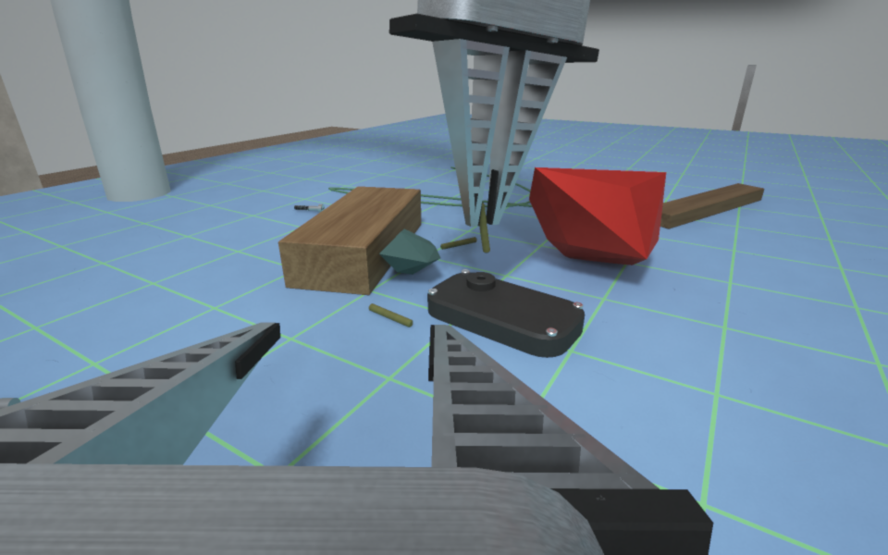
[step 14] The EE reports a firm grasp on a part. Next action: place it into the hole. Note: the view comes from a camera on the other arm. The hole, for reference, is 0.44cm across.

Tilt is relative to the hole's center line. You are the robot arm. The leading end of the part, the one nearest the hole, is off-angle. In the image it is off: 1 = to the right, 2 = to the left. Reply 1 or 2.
1
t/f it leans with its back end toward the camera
true
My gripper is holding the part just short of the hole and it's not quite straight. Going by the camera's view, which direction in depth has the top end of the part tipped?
Toward the camera
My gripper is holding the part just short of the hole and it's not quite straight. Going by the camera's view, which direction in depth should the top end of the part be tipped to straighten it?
Away from the camera
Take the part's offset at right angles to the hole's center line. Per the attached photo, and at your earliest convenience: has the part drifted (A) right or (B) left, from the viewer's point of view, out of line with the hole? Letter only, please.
A
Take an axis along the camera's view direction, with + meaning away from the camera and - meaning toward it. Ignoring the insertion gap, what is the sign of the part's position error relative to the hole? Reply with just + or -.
+
